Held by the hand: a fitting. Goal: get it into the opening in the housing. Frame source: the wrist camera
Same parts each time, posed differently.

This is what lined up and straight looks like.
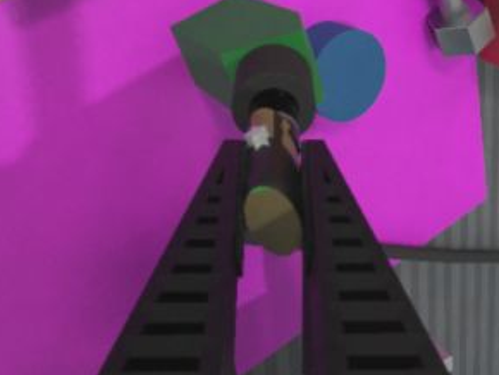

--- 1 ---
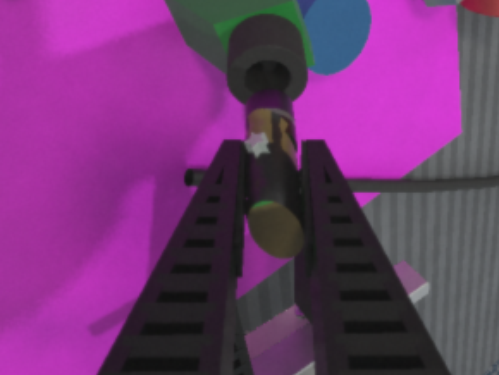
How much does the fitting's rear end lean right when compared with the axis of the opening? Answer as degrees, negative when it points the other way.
0.1
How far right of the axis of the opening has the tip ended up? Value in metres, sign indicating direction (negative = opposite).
0.0000
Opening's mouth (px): (267, 79)
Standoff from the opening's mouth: 0.0107 m

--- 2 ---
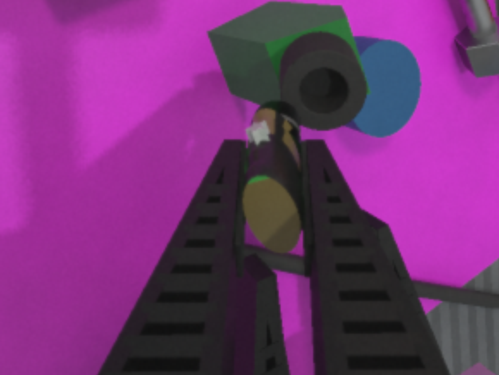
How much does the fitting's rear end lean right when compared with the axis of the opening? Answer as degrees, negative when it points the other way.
-1.9
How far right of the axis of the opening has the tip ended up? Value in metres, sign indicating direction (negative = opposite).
-0.0124
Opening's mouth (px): (323, 91)
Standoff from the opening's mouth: 0.0005 m

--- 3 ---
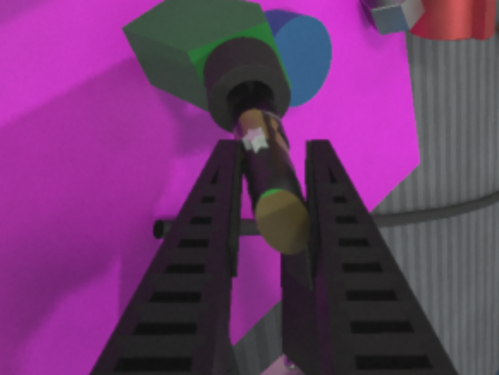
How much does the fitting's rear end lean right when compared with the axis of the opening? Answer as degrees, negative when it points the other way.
0.0
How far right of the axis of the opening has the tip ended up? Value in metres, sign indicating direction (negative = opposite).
0.0000
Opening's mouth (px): (250, 101)
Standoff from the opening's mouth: 0.0055 m

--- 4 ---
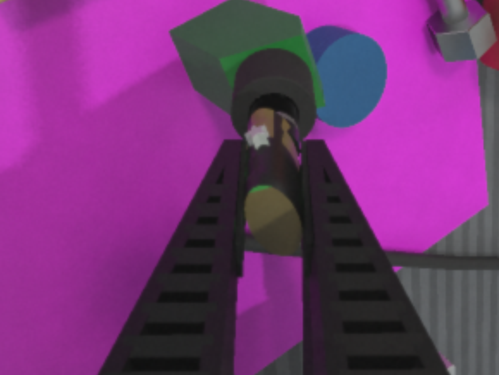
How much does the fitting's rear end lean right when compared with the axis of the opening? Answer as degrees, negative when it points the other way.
0.1
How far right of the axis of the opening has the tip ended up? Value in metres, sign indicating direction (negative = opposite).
0.0000
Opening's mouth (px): (273, 115)
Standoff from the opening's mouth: 0.0002 m

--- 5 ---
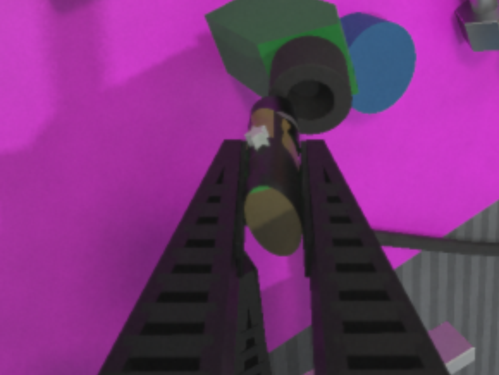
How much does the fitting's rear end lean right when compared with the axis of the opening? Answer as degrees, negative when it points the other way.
2.2
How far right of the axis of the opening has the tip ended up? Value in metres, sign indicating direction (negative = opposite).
-0.0092
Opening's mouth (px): (310, 101)
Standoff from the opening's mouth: 0.0049 m

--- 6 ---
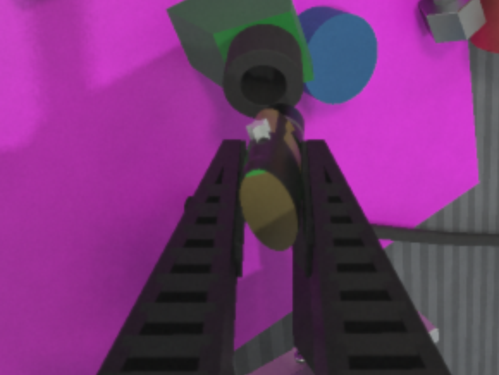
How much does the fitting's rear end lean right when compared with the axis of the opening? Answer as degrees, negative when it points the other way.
-4.1
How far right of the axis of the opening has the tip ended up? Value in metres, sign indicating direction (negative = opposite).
0.0048
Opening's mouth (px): (263, 86)
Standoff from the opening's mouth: 0.0103 m

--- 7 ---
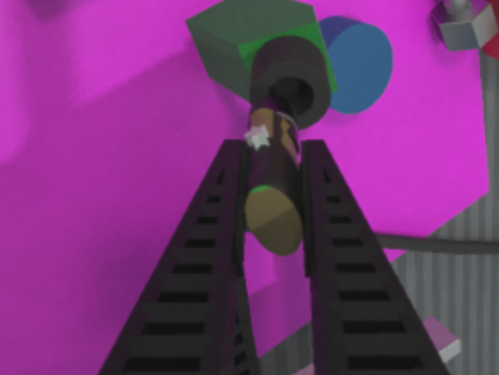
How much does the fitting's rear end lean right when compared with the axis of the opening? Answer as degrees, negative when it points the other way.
0.4
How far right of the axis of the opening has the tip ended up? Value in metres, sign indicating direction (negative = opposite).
-0.0048
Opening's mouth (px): (290, 98)
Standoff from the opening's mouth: 0.0081 m
